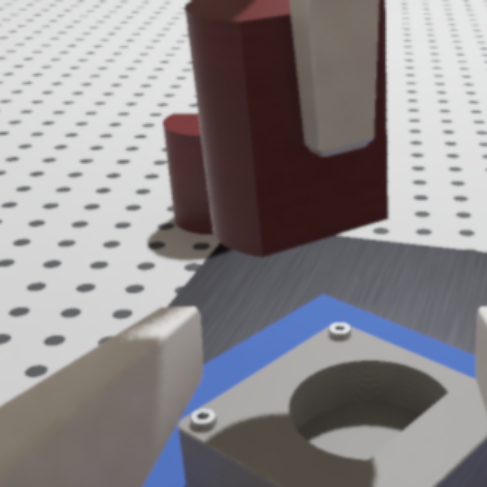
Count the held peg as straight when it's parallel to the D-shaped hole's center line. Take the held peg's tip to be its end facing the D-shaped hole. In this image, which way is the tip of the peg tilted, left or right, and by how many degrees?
Right, 2 degrees

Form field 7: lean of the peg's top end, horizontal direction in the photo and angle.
Left, 2°

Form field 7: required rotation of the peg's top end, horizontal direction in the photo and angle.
Right, 2°

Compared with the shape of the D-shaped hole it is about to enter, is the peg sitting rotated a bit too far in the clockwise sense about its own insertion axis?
Yes

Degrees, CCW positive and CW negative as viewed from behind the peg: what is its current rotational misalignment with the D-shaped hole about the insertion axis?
-17°

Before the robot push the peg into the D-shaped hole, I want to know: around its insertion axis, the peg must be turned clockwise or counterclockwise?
Counterclockwise

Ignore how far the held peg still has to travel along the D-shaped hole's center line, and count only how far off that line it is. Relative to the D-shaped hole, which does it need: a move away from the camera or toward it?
toward

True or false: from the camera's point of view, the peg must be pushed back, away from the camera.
False

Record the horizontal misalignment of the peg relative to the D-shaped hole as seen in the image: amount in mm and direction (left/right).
17 mm left

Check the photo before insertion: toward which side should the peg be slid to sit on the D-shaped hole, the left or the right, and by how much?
The right, 17 mm

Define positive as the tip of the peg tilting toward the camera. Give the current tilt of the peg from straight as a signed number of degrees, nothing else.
2

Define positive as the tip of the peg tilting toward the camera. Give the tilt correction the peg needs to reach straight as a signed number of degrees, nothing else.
-2
